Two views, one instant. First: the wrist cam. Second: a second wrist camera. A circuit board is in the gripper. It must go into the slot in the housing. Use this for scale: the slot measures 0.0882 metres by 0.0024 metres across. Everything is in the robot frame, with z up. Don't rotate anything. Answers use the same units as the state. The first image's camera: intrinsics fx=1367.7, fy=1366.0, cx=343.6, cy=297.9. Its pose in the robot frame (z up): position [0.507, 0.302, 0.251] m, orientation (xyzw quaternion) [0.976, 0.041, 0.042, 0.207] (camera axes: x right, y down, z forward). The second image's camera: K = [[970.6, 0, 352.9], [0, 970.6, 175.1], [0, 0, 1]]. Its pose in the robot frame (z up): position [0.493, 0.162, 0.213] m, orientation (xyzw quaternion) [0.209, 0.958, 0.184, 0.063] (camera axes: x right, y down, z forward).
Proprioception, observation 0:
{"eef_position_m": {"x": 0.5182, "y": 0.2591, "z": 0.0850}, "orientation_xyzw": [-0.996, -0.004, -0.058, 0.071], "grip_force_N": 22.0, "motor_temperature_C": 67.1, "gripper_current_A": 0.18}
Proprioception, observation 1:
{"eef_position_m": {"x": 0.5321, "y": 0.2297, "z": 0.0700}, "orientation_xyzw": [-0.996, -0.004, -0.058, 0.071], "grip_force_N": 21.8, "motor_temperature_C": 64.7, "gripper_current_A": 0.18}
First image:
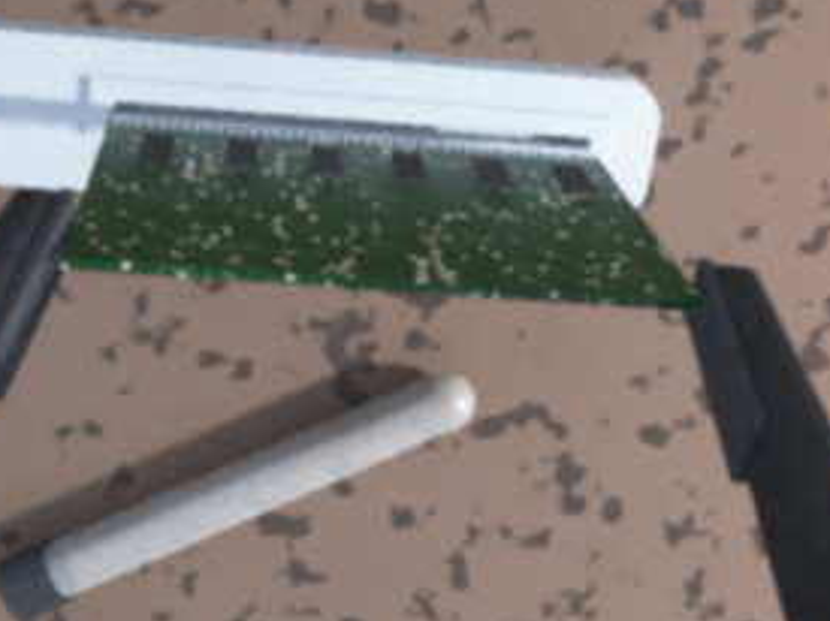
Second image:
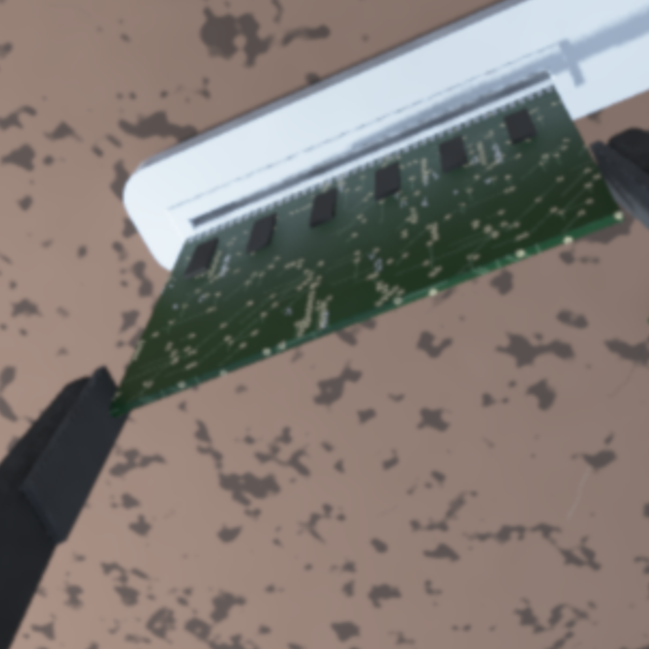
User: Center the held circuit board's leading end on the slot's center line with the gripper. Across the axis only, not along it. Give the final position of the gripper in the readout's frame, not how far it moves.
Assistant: {"x": 0.5323, "y": 0.2296, "z": 0.0700}
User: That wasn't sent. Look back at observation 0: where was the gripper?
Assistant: {"x": 0.5182, "y": 0.2591, "z": 0.0850}
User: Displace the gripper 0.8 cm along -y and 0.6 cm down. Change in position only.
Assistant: {"x": 0.0000, "y": -0.0080, "z": -0.0060}
